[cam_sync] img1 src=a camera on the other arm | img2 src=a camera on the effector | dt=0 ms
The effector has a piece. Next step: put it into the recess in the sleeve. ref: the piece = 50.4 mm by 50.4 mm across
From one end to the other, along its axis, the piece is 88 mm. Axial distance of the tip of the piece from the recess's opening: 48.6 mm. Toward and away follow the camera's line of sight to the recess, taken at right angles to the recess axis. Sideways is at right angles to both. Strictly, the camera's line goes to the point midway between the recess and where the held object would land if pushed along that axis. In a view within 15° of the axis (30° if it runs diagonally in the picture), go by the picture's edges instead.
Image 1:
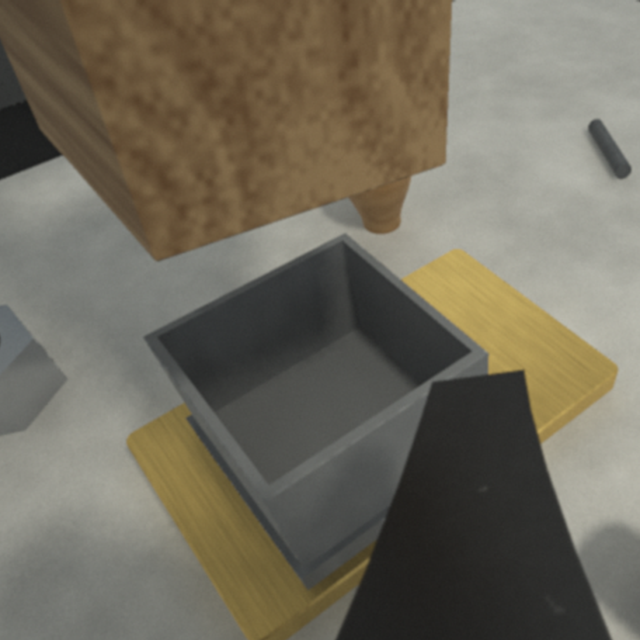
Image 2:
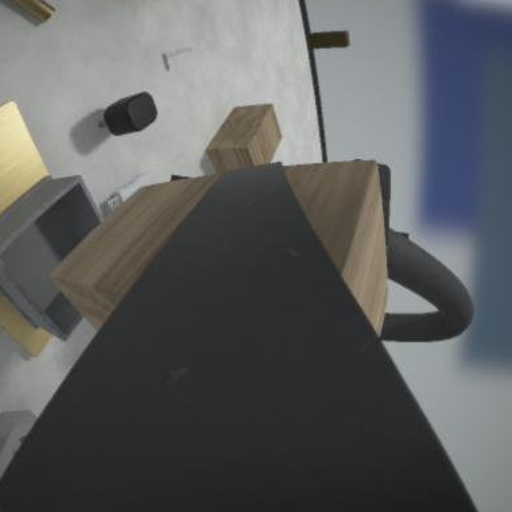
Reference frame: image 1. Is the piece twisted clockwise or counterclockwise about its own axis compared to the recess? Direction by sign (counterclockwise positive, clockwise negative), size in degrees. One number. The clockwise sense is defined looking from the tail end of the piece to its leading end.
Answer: 0.0
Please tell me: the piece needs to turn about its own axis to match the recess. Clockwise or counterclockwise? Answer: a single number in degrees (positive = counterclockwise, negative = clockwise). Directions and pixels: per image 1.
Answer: 0.0
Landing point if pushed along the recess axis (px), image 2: (67, 262)
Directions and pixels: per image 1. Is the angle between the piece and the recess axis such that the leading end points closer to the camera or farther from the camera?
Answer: Closer
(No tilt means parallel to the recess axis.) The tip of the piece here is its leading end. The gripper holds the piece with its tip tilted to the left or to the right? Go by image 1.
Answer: The tip is tilted to the left.
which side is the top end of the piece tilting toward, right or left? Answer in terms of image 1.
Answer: right
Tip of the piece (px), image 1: (241, 149)
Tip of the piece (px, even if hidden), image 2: (132, 277)
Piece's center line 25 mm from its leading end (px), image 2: (176, 283)
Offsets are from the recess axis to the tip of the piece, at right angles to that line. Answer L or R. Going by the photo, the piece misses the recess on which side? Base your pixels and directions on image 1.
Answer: L
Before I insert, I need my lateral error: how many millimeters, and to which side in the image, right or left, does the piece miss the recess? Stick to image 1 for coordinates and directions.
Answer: 1.2 mm, left
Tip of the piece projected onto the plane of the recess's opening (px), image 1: (305, 341)
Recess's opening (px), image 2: (68, 259)
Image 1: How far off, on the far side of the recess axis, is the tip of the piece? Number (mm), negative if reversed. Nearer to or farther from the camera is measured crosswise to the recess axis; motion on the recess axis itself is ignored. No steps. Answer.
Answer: 1.2
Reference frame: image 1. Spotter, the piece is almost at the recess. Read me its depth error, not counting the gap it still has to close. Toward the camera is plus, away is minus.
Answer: -1.2 mm
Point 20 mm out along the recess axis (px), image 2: (91, 264)
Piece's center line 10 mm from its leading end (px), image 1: (228, 86)
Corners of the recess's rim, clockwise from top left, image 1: (156, 336), (342, 240), (472, 351), (268, 485)
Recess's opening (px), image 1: (311, 343)
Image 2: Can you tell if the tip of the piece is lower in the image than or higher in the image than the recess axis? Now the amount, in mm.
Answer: 1.7 mm lower
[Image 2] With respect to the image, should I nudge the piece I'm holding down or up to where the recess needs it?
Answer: up
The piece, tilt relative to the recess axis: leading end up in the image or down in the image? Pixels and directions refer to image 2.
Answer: Down
